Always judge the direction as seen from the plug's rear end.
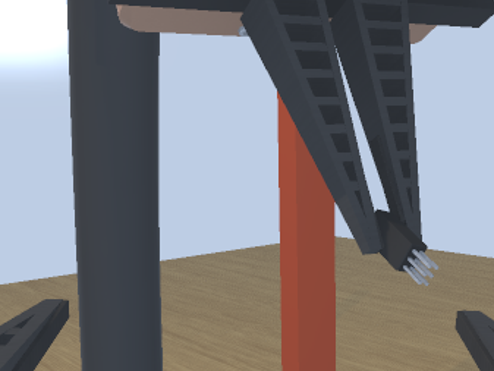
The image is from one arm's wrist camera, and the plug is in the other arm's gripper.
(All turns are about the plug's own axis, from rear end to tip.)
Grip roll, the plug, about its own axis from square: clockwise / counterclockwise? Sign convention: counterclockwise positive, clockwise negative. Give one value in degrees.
16
